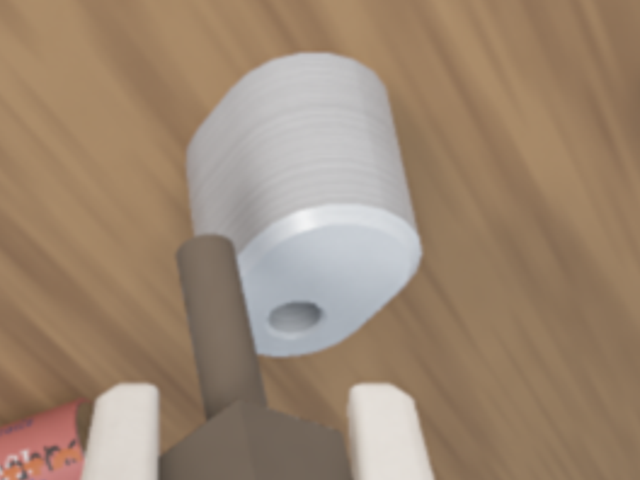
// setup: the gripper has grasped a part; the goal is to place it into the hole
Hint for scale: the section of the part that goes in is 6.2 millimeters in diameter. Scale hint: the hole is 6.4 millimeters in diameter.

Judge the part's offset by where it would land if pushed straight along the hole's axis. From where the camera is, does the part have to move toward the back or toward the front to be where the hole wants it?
back
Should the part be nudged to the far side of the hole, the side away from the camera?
Yes
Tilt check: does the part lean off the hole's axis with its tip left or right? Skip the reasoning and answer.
left
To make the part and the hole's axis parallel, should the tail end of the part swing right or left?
left
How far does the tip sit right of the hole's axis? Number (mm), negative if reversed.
-9
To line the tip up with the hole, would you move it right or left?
right
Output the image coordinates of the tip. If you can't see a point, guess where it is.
(205, 252)
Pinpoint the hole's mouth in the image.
(295, 320)
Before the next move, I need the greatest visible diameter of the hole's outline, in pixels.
54 px
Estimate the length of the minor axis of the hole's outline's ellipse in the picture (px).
31 px
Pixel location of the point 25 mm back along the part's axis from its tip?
(246, 460)
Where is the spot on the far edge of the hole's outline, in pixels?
(296, 336)
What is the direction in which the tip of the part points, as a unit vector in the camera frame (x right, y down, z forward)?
[-0.16, -0.84, 0.51]
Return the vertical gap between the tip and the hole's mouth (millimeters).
6 mm
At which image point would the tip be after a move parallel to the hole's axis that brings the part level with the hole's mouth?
(199, 206)
